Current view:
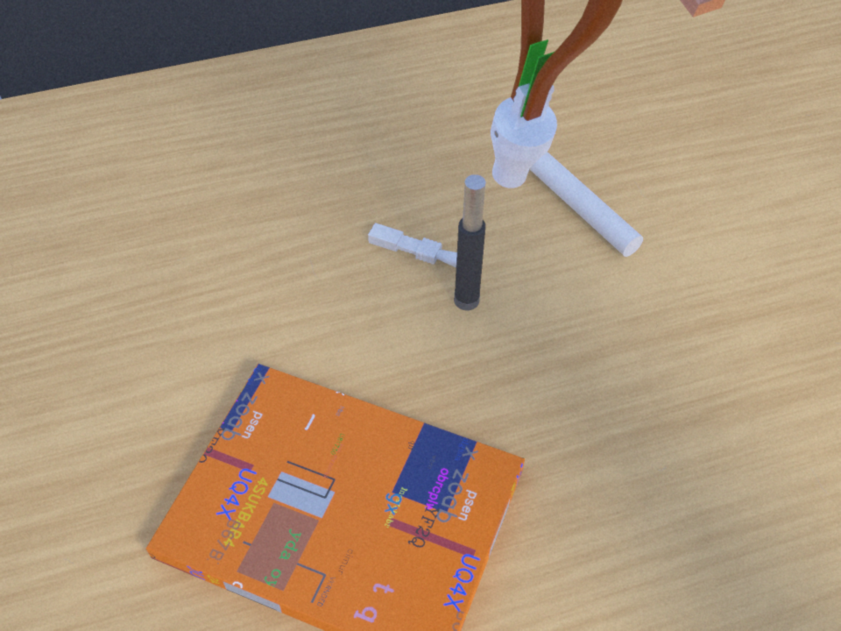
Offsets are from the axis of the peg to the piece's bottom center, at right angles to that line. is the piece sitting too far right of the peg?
yes
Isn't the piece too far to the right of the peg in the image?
Yes
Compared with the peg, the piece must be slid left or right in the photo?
Left
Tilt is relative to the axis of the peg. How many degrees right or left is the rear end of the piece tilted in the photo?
6° right.
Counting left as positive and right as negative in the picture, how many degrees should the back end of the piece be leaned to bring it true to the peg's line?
6°
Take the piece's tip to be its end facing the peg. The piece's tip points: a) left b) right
a
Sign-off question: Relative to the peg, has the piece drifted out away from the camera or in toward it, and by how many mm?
Out away from the camera, 3 mm
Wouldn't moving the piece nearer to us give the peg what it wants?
Yes
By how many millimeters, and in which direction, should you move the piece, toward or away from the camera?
3 mm toward the camera
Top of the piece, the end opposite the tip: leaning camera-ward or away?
Camera-ward
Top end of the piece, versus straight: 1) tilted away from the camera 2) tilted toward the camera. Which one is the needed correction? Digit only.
1
